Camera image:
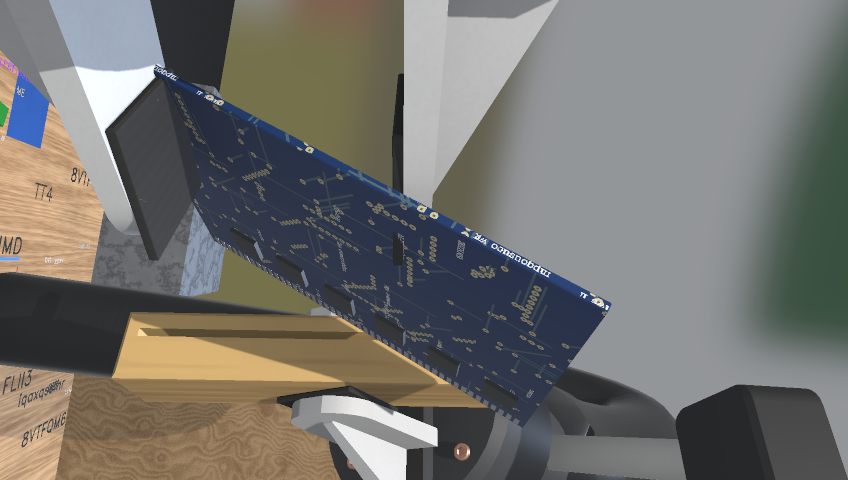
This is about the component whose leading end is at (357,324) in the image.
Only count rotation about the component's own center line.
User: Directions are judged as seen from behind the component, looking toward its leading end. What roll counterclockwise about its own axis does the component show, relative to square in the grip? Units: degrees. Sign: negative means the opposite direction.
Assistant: -31
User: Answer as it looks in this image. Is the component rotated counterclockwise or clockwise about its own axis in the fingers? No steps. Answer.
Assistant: Clockwise
